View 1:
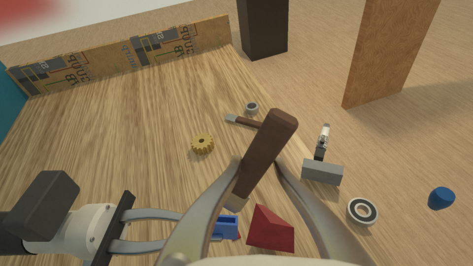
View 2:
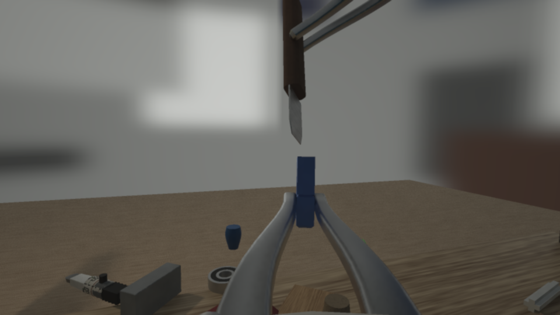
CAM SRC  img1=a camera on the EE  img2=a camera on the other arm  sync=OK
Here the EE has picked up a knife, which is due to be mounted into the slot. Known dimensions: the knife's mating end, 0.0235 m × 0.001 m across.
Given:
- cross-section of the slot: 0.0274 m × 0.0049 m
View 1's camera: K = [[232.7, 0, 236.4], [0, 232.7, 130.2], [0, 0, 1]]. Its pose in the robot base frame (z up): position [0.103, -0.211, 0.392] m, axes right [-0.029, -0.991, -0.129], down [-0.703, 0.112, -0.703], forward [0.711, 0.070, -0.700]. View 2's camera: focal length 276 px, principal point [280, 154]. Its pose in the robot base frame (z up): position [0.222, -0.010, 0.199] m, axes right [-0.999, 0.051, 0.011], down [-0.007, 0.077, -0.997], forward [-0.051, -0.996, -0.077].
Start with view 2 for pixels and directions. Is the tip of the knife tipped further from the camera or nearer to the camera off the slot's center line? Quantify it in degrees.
19° nearer
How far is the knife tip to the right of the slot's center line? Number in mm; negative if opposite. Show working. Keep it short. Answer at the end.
Tip at [296, 139], slot at [305, 157]
Gap along the axis ≈ 11.4 mm
Pushed straight in, it lands at [296, 157]
Its miss has a component of 9.1 px to the left
Scale that way ≈ 1.67 px/mm
Offset = 9.1 / 1.67 = 5.4 mm
Answer: -5.4
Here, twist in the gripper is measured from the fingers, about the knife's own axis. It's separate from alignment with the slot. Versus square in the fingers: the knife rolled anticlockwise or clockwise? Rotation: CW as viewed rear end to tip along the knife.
Clockwise
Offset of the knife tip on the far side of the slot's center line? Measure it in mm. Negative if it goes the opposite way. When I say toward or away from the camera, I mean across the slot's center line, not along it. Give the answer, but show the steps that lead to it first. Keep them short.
View 2: tip at [296, 139], slot at [305, 157]
View 1: tip at [226, 208], slot at [220, 219]
Let g be the gap along the axis, d the offset away from view 2's camera, and s the offset to the right in view 2
s ≈ -5.5 mm
In view 2 it looks 11.2 mm out along the axis: 1.0 g - 0.04 d = 11.2
In view 1 it looks 6.2 mm across the axis (right is positive): 0.97 d - 0.26 s = 6.2
Solving: g = 11.4 mm, d = 4.9 mm
Answer: 4.9
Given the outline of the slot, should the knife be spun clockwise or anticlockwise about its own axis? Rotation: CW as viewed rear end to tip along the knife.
Anticlockwise
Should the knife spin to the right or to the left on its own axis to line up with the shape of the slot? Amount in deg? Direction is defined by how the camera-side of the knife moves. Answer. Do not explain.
18° right
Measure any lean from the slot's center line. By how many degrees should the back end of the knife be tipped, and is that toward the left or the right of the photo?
3°, toward the right.
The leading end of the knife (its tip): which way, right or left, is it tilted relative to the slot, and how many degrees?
Right, 3°
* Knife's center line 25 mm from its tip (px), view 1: [234, 195]
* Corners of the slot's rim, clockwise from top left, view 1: [206, 215], [235, 217], [235, 222], [205, 220]
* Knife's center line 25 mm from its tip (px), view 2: [295, 104]
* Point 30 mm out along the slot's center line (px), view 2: [306, 107]
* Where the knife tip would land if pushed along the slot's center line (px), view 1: [226, 214]
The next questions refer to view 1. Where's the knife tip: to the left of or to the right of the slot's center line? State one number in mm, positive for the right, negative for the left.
6.1
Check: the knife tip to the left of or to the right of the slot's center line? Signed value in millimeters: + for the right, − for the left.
6.1
